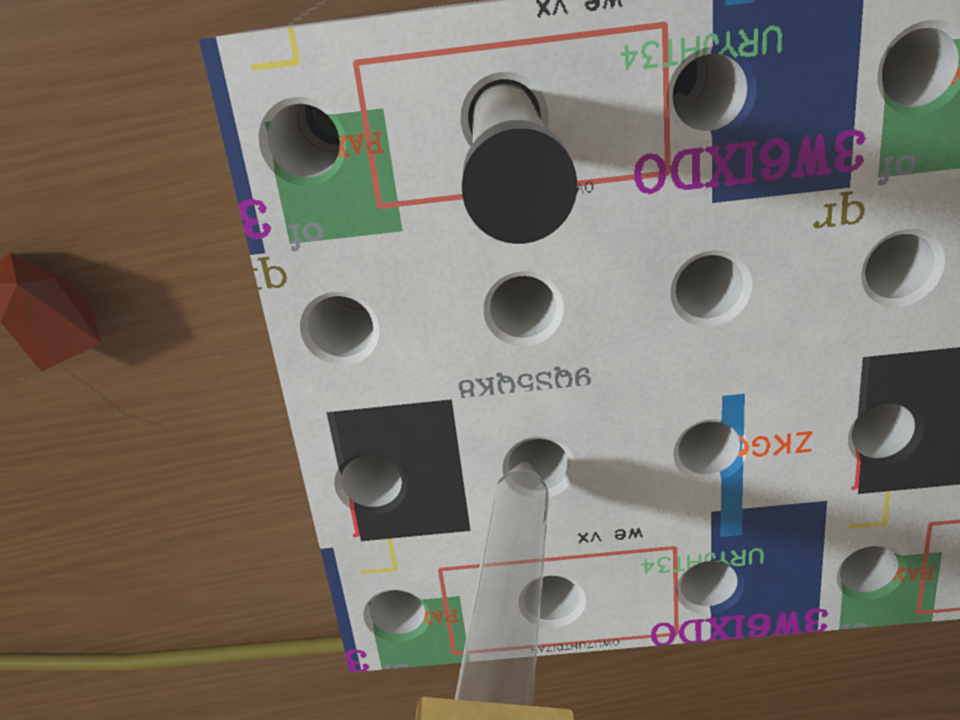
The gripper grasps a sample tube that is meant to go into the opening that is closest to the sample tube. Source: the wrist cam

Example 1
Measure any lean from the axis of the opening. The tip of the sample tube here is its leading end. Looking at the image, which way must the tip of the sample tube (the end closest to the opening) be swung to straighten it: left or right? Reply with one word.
left
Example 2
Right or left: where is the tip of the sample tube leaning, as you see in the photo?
right
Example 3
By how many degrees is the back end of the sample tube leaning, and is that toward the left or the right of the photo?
7°, toward the left.
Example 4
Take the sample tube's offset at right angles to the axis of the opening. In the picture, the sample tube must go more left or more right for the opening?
More right
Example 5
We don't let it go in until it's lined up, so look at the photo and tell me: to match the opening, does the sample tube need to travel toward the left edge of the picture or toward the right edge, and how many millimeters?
Toward the right edge, 2 mm
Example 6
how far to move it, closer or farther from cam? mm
farther, 2 mm
